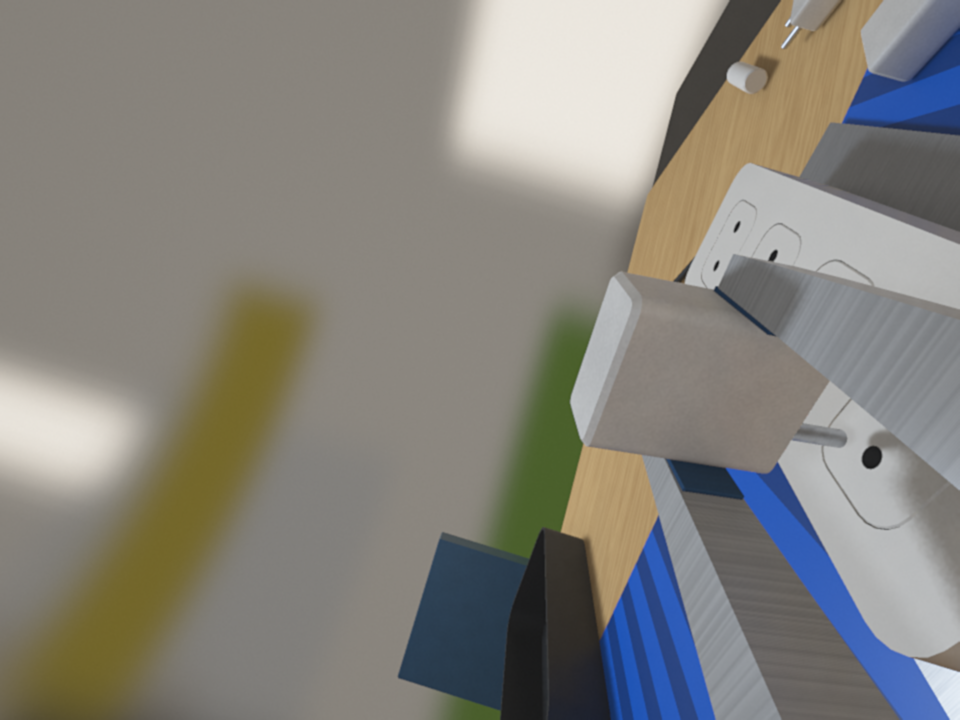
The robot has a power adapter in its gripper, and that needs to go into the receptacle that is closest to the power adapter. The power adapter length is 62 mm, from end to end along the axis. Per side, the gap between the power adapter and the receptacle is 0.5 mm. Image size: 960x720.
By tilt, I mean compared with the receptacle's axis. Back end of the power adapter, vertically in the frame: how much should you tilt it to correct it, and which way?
6°, up

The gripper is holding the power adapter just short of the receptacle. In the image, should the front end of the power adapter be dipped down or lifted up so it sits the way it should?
down
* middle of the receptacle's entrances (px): x=901, y=425
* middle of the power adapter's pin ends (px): x=864, y=405

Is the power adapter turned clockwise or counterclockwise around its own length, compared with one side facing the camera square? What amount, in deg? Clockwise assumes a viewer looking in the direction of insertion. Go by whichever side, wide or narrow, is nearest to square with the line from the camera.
clockwise, 26°

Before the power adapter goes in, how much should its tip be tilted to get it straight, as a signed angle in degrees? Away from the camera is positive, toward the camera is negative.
-8°
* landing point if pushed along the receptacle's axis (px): x=889, y=412
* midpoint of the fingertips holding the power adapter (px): x=707, y=367
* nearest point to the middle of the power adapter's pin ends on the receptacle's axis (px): x=875, y=417

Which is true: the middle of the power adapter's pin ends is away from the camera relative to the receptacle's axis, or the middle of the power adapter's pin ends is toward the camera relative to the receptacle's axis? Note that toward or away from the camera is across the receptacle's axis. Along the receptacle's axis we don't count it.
away

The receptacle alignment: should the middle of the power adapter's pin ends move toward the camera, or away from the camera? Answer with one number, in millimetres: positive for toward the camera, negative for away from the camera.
4

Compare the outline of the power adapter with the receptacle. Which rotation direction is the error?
Counterclockwise
